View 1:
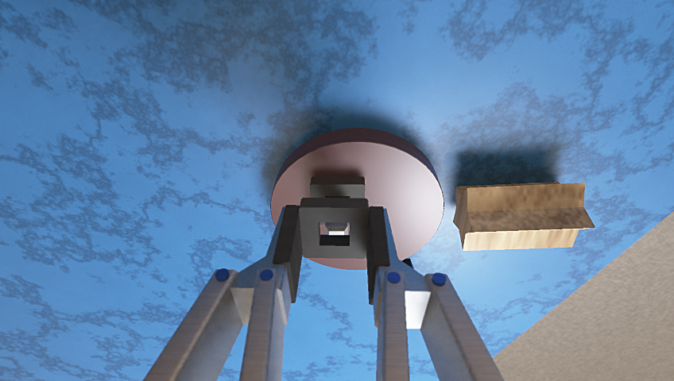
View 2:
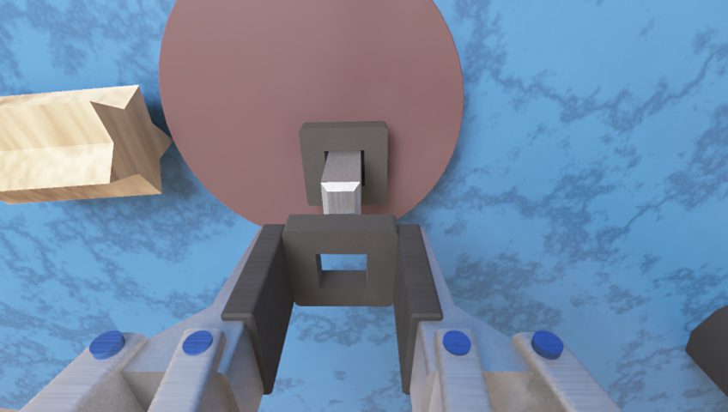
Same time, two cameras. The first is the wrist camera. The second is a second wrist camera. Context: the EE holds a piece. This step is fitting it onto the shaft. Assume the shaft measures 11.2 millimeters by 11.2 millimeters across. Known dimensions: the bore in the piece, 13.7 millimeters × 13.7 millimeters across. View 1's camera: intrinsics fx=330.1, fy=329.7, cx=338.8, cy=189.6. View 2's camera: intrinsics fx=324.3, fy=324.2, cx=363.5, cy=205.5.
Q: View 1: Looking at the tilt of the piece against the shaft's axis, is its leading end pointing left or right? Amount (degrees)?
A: 0°
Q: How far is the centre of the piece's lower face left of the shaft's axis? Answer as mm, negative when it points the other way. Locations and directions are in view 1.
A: 1.2
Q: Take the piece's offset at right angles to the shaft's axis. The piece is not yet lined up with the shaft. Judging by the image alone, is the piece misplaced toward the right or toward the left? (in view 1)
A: Toward the left
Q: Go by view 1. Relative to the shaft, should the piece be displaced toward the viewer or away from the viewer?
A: Away from the viewer
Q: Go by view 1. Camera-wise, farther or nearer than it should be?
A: Nearer
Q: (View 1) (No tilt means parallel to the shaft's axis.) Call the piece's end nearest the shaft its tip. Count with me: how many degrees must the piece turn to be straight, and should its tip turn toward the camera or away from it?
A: 5 degrees, toward the camera.
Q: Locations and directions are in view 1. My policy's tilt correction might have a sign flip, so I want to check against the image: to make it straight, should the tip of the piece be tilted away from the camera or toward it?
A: The tip should be tilted toward the camera.
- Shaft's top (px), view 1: (336, 236)
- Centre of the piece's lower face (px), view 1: (334, 223)
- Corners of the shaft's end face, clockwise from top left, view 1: (328, 231), (343, 231), (344, 241), (329, 241)
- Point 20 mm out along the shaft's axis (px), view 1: (335, 268)
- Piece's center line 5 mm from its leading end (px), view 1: (334, 230)
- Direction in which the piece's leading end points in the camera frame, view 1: [0.02, -0.56, 0.83]
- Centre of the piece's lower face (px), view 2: (343, 253)
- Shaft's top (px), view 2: (341, 202)
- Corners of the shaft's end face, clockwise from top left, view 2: (327, 191), (353, 190), (354, 213), (329, 213)
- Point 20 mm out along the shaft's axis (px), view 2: (335, 245)
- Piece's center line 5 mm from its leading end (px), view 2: (342, 266)
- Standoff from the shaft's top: 5.5 mm
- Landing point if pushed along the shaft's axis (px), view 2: (344, 242)
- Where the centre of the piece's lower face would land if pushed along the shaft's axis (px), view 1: (335, 215)
